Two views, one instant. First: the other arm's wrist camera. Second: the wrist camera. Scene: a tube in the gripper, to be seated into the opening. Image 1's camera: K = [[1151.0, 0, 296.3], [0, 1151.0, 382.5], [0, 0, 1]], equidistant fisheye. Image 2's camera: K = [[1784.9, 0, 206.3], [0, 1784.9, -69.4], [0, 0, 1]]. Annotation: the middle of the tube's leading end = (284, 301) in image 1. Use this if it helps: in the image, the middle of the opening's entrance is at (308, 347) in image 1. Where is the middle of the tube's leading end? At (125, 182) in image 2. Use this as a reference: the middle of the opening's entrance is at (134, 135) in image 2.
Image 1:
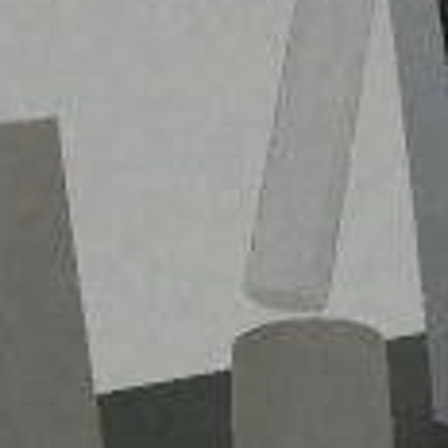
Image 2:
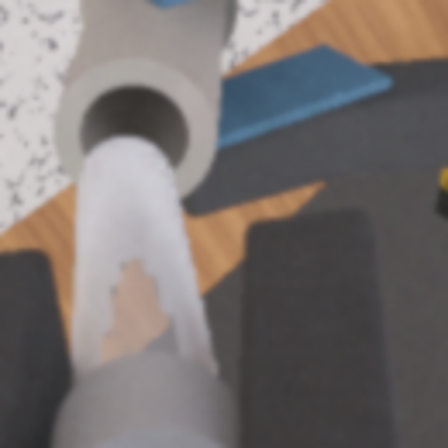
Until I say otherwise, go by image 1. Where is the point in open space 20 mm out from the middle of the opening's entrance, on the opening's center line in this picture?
(300, 184)

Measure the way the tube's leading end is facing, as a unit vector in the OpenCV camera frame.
[-0.16, 0.97, -0.20]

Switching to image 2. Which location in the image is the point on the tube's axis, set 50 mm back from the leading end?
(139, 331)

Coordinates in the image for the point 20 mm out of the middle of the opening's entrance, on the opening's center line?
(117, 223)

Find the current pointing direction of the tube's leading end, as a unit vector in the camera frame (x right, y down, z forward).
[-0.06, -0.07, 1.00]

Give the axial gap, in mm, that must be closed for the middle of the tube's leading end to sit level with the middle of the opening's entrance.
6 mm

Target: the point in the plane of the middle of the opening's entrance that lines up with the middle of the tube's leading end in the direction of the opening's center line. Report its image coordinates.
(130, 158)

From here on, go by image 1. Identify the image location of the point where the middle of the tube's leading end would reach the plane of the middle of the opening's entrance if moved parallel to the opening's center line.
(286, 351)

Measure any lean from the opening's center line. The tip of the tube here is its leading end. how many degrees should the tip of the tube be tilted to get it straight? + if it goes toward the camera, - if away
+8°

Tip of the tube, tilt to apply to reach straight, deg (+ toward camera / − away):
8°

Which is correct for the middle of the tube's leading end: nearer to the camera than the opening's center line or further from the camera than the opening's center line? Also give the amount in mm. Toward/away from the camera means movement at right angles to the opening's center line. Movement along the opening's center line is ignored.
further, 1 mm

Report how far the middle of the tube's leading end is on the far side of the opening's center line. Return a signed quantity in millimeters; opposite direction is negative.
1

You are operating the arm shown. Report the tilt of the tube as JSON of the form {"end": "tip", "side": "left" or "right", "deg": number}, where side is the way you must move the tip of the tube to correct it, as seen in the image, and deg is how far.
{"end": "tip", "side": "right", "deg": 11}

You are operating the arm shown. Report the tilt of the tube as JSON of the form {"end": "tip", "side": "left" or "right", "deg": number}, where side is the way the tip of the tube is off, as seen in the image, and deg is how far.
{"end": "tip", "side": "left", "deg": 11}

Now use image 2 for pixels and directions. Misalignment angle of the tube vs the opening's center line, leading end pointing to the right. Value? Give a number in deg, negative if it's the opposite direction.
-3

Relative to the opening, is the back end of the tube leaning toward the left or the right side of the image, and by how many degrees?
Toward the right side, 3 degrees

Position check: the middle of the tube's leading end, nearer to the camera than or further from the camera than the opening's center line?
further
